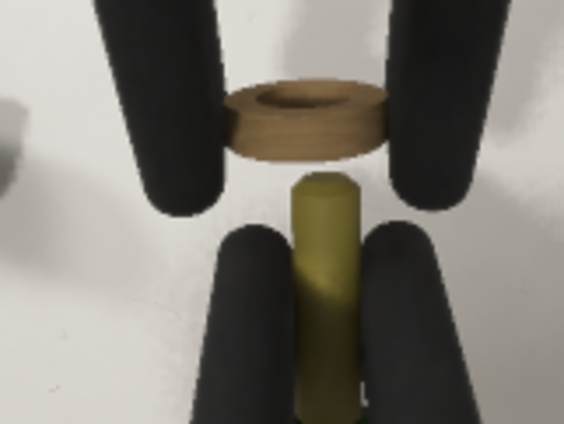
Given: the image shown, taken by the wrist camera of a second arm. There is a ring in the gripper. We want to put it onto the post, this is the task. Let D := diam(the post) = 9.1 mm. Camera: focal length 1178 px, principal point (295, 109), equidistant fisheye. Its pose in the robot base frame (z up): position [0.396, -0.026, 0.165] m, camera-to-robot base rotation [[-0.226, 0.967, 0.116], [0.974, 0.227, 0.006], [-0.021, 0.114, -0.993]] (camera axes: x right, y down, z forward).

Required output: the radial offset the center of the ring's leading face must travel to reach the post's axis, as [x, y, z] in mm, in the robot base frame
[-0.7, 2.1, -1.9]

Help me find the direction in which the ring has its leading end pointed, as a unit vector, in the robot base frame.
[0.96, 0.26, -0.12]

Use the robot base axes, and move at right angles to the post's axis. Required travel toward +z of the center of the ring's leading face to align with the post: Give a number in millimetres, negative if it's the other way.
-1.9

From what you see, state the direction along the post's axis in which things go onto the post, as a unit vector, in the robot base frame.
[0.97, 0.25, -0.08]

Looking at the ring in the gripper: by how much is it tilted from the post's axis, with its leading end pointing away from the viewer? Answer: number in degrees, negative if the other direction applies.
2

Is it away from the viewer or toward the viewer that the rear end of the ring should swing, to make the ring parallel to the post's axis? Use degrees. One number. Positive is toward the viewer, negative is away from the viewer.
-2

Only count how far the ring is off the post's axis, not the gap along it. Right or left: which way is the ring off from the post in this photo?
It's off to the left.

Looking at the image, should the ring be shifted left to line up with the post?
No
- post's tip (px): (325, 177)
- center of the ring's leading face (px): (306, 141)
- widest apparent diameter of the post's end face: 47 px
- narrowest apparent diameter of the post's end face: 12 px
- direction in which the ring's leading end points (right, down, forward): [0.04, 0.97, 0.23]
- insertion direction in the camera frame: [0.03, 0.98, 0.20]
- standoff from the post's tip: 5.3 mm
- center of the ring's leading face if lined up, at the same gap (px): (324, 137)
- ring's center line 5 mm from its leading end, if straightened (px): (305, 102)
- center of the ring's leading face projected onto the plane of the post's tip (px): (307, 181)
